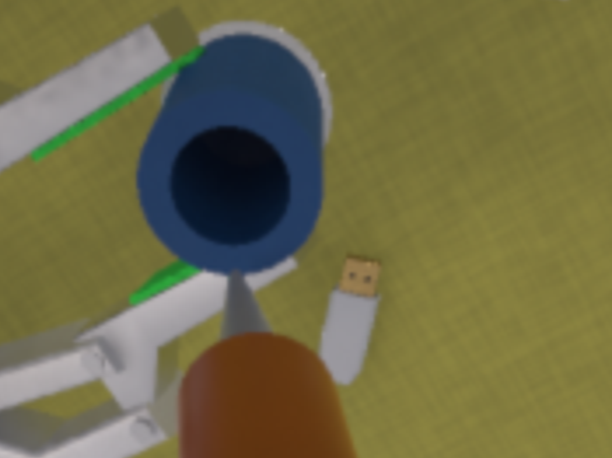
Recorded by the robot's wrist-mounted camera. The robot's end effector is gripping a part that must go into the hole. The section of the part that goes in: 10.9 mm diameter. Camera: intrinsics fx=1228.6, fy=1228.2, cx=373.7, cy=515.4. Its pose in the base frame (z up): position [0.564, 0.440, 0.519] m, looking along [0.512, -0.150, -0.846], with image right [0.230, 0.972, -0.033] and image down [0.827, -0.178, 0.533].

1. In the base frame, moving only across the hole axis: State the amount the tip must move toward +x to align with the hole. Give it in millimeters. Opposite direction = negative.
-12
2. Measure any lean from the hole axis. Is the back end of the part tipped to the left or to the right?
right
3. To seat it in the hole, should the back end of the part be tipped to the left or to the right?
left
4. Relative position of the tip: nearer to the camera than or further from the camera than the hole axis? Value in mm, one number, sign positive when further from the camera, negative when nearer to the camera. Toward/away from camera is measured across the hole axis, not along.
11
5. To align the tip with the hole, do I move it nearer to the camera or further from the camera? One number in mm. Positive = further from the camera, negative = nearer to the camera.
-11
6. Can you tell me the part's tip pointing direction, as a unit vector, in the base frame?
[-0.02, -0.19, -0.98]
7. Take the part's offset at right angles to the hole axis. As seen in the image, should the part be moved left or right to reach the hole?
Left
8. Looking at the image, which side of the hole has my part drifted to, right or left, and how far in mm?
Right, 3 mm
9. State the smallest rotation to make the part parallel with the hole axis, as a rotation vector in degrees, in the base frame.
[7, -1, 0]
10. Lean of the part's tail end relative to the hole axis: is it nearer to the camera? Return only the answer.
yes
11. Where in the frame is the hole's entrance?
(230, 187)
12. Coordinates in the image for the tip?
(235, 277)
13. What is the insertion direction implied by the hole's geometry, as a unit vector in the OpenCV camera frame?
[-0.04, -0.52, 0.86]
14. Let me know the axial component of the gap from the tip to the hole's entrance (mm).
3 mm
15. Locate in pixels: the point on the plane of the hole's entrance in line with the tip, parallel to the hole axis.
(237, 269)
